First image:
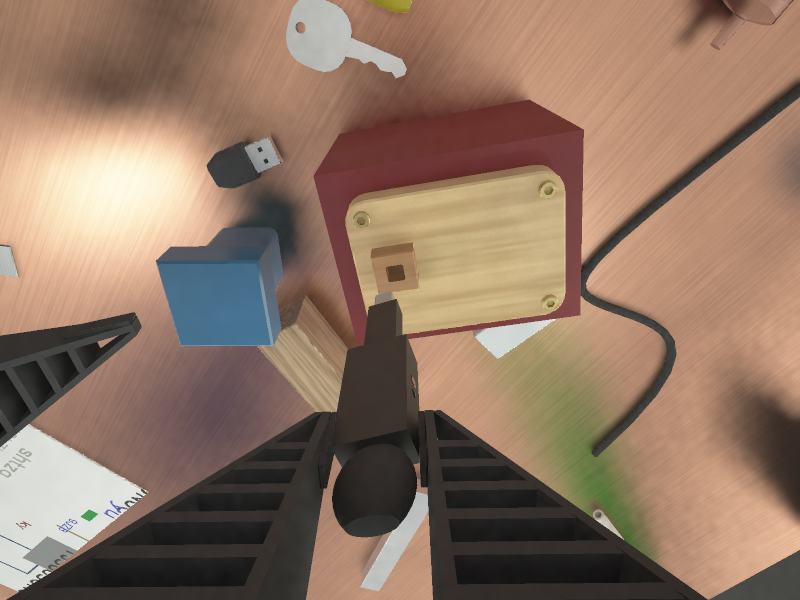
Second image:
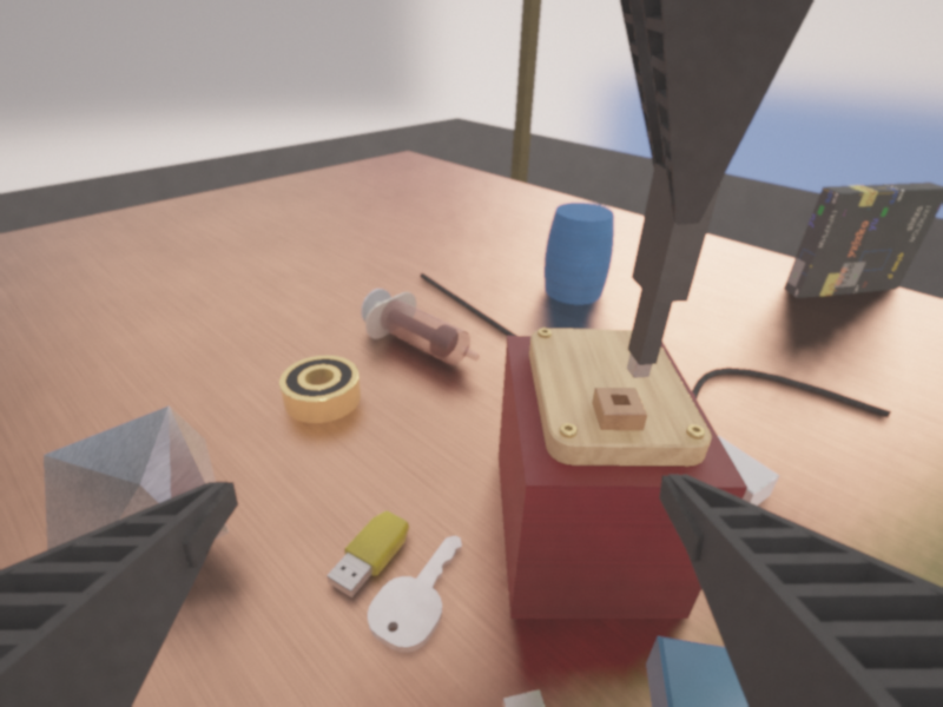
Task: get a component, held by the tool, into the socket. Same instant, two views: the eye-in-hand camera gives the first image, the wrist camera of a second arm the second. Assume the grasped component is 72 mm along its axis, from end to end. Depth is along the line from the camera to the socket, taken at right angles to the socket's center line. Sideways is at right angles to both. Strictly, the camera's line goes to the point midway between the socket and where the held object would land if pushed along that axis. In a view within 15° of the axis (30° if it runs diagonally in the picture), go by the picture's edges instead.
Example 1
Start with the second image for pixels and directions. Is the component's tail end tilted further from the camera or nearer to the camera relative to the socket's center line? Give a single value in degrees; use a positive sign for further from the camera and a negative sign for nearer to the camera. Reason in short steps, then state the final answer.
Tip at (637,372)
30 mm back along its center line: (660,279)
If it were straight, that would be at (660,279)
The difference has a component of 0.0 px nearer to the camera
At about 1.56 px/mm, that's 0.0 / 1.56 = 0.0 mm
Its tail end leans asin(0.0 / 30) = 0° that way
Answer: 0

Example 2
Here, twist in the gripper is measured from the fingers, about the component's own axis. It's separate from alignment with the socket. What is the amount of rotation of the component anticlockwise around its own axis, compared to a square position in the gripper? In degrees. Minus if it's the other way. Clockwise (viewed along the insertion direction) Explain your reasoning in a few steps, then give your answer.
Across its tip, its midline runs from (629,373) to (646,371)
Square in the fingers, that would run from (628,371) to (646,373)
So it's rolled about 17° anticlockwise
Answer: +17

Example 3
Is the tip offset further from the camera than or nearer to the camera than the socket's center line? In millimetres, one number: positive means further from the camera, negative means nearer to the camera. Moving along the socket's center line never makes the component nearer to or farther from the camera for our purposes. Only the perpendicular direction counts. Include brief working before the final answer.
The second image: tip at (637,372), socket at (620,399)
The first image: tip at (386,300), socket at (395,273)
Let g be the gap along the axis, d the offset away from the second image's camera, and s the offset to the right in the second image
s ≈ 3.0 mm
In the second image it looks 9.0 mm out along the axis: 0.8 g + 0.59 d - 0.01 s = 9.0
In the first image it looks -2.5 mm across the axis (right is positive): 0.98 d - 0.18 s = -2.5
Solving: g = 12.8 mm, d = -2.0 mm
Answer: -2.0
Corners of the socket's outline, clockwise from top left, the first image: (385,266), (402,264), (405,279), (388,282)
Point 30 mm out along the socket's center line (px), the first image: (393,325)
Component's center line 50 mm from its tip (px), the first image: (378,424)
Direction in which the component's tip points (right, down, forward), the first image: [0.01, -0.49, 0.87]
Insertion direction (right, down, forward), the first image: [0.01, -0.49, 0.87]
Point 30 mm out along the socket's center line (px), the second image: (640,315)
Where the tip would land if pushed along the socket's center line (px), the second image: (629,405)
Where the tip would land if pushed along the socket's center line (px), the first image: (387,280)

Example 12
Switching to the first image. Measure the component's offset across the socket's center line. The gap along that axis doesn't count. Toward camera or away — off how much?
2.6 mm away from the camera.

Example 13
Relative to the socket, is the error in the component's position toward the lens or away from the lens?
Away from the lens

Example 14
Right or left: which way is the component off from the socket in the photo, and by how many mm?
Left, 2.4 mm
